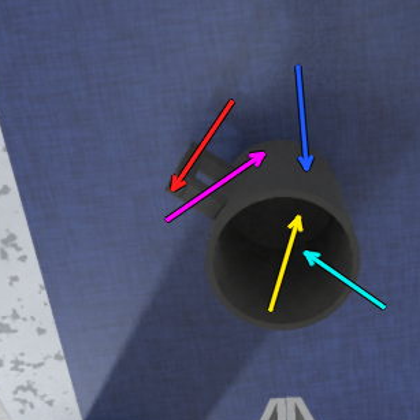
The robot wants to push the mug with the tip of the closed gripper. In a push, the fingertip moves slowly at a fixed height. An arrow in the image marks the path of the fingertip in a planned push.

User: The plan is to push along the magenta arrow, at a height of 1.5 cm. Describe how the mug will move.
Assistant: It slides, and turns clockwise by about 35° (seen from above).
